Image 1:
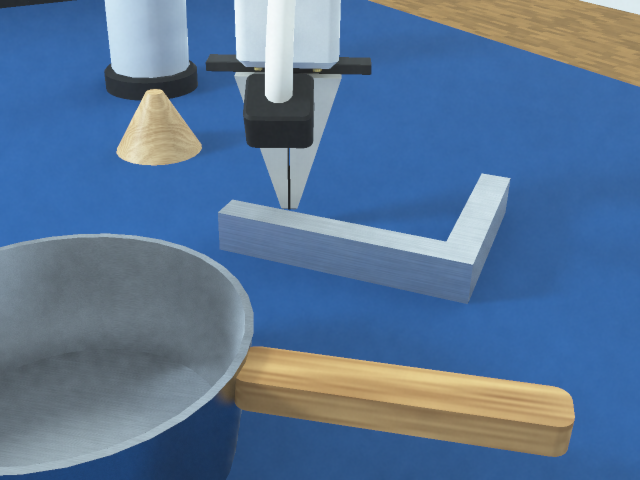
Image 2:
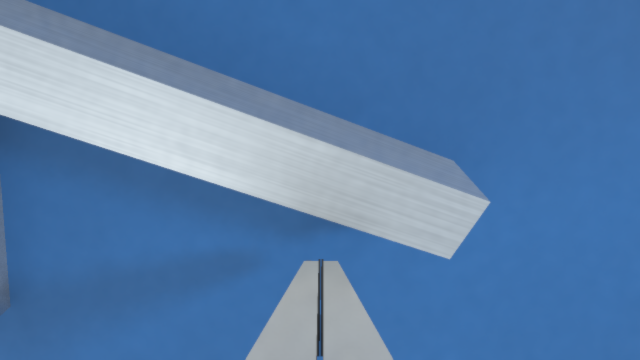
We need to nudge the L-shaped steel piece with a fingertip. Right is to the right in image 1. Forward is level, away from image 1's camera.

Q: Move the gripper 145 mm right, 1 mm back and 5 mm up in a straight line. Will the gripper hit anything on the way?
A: Yes.
